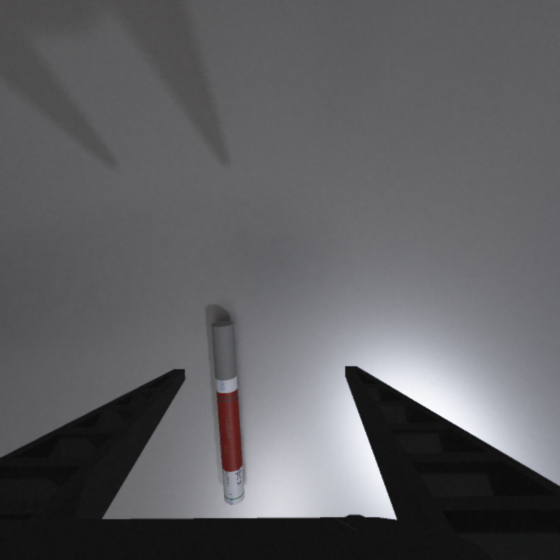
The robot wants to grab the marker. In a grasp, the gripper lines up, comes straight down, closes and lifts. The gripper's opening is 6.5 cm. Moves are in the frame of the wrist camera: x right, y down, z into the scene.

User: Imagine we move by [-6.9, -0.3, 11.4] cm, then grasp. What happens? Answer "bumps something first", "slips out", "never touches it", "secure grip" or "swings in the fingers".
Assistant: bumps something first

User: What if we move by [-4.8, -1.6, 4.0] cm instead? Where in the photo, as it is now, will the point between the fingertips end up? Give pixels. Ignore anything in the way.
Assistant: [176, 320]

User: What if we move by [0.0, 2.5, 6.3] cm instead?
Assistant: [269, 385]

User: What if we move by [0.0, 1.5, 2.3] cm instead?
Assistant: [267, 390]

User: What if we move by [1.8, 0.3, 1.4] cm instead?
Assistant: [305, 371]

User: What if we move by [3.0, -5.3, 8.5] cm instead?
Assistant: [315, 257]

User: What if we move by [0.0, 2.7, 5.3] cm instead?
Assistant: [269, 394]

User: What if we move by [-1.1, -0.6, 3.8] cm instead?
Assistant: [246, 341]

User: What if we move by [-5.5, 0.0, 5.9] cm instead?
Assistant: [175, 344]
